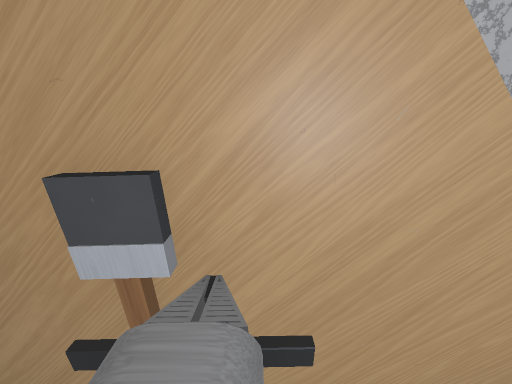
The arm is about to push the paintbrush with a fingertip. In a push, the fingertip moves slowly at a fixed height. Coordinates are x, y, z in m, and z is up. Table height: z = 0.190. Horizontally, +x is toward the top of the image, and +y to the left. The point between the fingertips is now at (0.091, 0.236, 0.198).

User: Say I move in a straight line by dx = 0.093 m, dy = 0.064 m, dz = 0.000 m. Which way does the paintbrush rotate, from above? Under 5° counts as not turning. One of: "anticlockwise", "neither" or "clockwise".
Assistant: anticlockwise

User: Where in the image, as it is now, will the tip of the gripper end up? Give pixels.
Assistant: (86, 141)

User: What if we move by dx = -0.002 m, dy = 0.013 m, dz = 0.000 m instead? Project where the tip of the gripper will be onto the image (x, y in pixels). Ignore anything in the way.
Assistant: (195, 279)

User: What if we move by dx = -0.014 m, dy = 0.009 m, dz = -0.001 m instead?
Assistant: (203, 291)
